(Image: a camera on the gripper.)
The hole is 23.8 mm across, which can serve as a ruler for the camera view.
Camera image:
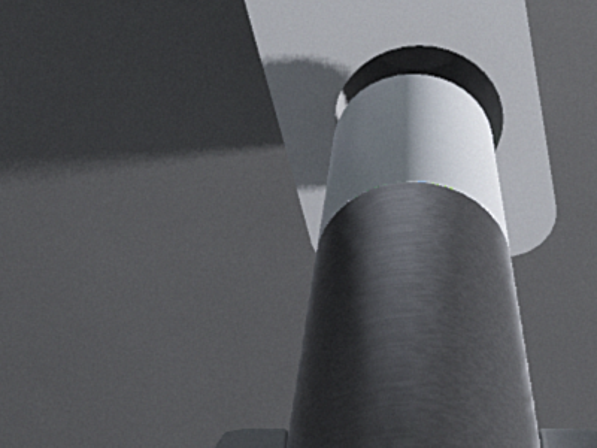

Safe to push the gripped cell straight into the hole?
Yes. It's lined up and straight, so slide it straight in.
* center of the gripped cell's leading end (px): (412, 143)
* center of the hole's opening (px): (419, 121)
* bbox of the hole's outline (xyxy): [335, 45, 503, 192]
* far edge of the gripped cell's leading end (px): (413, 209)
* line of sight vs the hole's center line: 29.6°
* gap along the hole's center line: 7.2 mm
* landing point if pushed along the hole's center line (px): (412, 116)
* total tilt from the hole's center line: 0.1°
